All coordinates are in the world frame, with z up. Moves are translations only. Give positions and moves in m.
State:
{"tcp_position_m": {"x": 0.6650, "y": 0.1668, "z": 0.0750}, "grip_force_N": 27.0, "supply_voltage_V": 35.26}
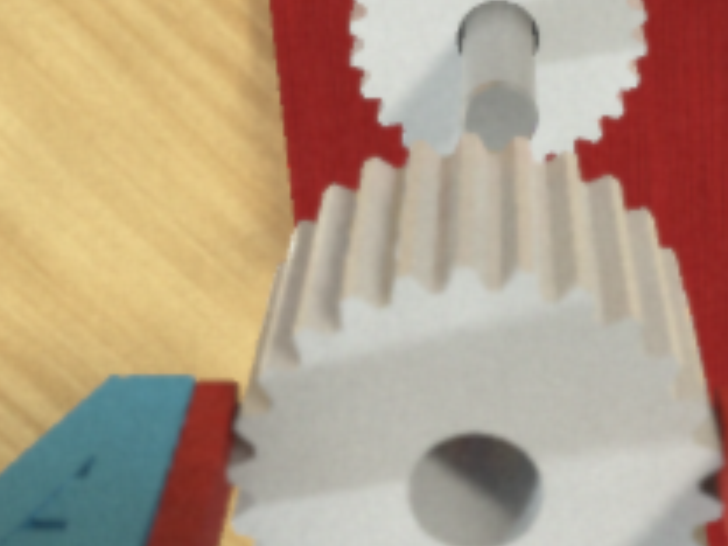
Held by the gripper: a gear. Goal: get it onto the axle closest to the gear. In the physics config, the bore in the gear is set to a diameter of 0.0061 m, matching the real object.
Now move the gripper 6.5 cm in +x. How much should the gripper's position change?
{"x": 0.0650, "y": 0.0000, "z": 0.0000}
